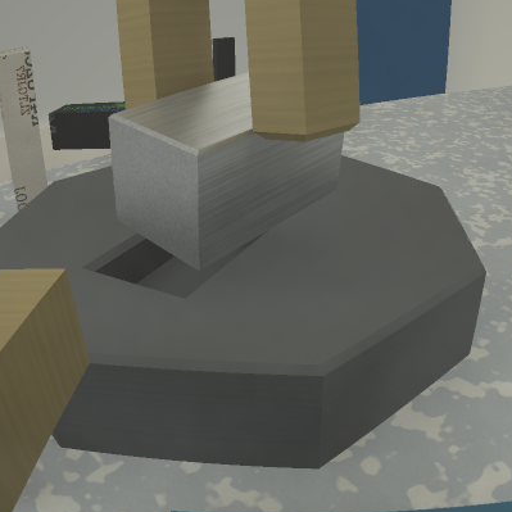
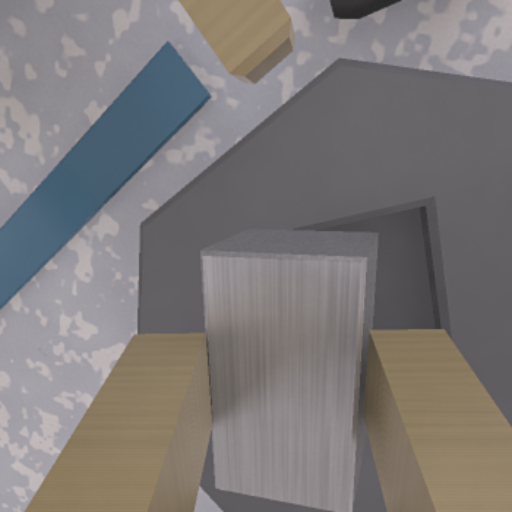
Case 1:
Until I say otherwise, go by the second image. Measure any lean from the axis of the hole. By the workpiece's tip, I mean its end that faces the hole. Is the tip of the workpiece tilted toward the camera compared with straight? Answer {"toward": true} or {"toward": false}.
{"toward": false}
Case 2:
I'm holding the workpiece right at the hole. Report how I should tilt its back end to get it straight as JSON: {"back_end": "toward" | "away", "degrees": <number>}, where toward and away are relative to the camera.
{"back_end": "away", "degrees": 4}
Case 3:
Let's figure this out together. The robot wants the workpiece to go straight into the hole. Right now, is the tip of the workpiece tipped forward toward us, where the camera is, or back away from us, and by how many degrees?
Back away from us, 4 degrees.
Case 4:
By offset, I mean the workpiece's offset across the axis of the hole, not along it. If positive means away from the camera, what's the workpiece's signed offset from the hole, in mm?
-1.9 mm
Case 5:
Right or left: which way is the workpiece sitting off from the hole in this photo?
left
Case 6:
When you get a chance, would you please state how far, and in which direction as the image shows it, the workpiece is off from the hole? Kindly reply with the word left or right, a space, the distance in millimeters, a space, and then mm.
left 17.2 mm
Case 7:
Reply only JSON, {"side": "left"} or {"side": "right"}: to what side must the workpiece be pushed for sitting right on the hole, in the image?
{"side": "right"}
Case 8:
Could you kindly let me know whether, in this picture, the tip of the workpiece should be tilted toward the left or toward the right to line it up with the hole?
The tip should be tilted toward the left.
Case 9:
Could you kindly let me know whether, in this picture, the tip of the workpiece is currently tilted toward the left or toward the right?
The tip is tilted toward the right.
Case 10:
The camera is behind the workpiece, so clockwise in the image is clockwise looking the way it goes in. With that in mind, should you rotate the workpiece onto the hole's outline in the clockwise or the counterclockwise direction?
Rotate it in the counterclockwise direction.
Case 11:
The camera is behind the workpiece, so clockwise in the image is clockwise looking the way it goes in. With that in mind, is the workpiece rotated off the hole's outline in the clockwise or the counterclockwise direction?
It's rotated off in the clockwise direction.
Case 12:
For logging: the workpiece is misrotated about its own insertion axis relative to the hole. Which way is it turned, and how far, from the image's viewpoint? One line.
clockwise 13 degrees
